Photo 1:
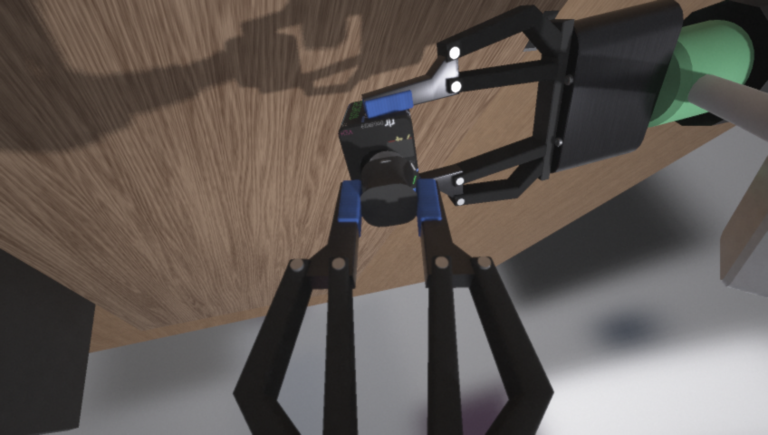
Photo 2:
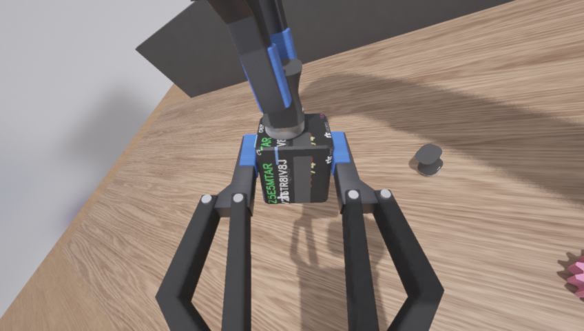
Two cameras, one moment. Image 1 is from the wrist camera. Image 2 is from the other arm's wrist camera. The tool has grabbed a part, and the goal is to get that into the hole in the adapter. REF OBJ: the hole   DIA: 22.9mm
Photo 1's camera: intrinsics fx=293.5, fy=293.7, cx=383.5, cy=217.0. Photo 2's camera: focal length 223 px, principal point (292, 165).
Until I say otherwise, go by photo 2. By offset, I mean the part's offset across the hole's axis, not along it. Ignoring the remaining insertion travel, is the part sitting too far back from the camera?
No.

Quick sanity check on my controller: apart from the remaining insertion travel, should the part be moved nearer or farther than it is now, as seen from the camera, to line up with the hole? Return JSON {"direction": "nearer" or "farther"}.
{"direction": "farther"}

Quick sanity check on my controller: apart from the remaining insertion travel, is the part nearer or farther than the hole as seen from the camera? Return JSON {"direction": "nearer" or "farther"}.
{"direction": "nearer"}

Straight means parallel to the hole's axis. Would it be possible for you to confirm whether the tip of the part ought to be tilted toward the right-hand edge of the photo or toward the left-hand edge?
It ought to be tilted toward the left-hand edge.
